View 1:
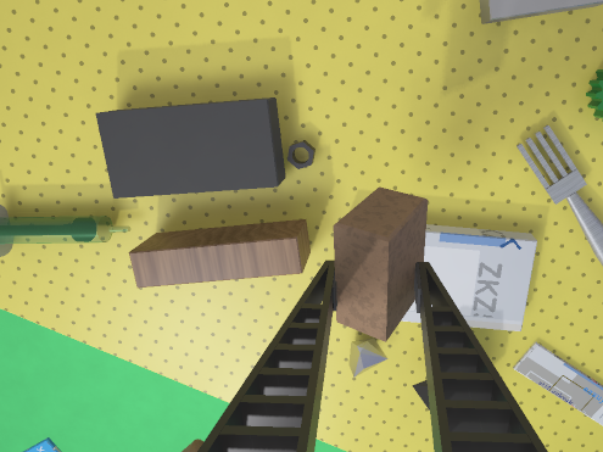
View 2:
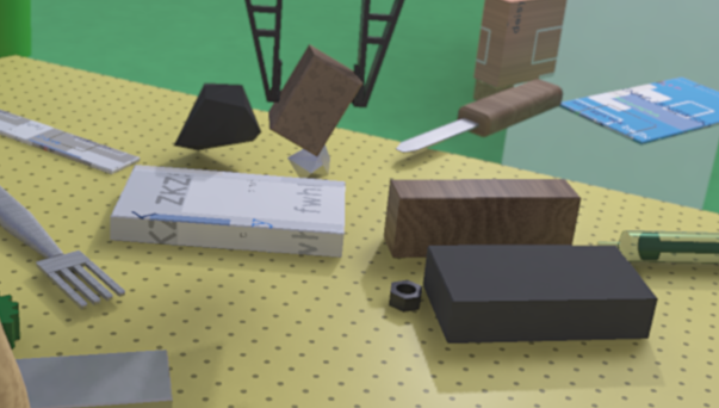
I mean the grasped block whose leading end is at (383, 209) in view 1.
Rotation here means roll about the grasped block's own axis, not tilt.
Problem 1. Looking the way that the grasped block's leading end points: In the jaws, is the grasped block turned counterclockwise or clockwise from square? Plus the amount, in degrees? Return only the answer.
27 degrees counterclockwise
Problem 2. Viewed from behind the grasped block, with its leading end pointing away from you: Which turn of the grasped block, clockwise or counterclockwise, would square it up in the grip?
clockwise
